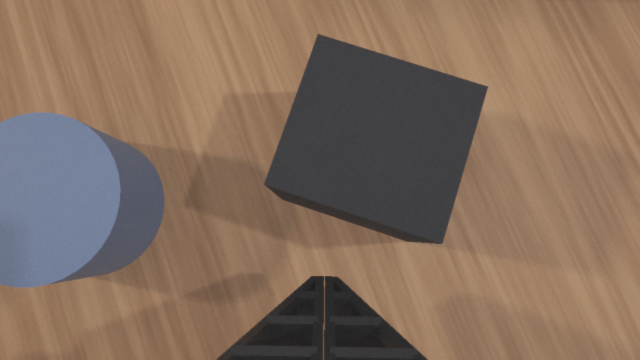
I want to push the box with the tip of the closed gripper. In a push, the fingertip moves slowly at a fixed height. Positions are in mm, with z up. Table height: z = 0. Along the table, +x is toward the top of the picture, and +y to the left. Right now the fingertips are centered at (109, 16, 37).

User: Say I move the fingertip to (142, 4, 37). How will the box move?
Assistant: It slides along with almost no turn.
